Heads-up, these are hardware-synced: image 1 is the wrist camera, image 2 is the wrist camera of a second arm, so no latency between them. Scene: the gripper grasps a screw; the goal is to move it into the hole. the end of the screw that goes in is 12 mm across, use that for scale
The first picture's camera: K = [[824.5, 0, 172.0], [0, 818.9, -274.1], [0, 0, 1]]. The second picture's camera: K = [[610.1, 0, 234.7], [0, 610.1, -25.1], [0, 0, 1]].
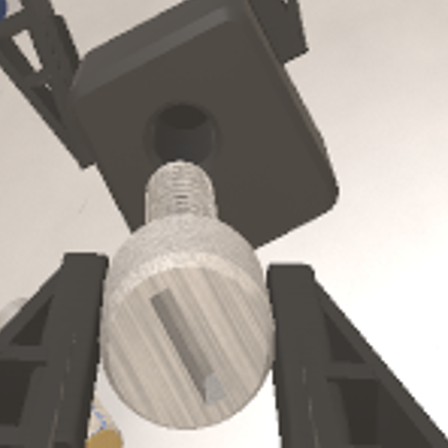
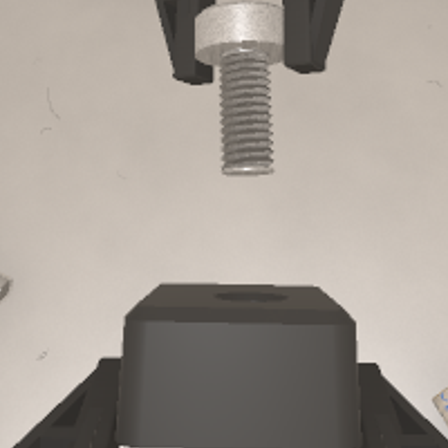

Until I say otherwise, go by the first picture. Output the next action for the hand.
Tilt the screw's rear end 3 deg left, pivoting on its leading end. Shift the screw 2 mm farther from the camera. Then push it straight in.
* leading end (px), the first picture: [179, 194]
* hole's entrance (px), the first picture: [182, 139]
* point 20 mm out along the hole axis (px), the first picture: [180, 194]
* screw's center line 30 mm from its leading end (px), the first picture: [186, 315]
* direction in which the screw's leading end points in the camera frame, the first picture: [-0.02, 0.02, 1.00]
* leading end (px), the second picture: [247, 173]
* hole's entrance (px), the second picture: [251, 296]
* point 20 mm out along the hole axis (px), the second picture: [251, 192]
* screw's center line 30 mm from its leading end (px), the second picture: [243, 39]
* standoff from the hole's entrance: 24 mm
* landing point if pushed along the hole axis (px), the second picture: [246, 297]
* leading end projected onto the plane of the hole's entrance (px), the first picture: [182, 130]
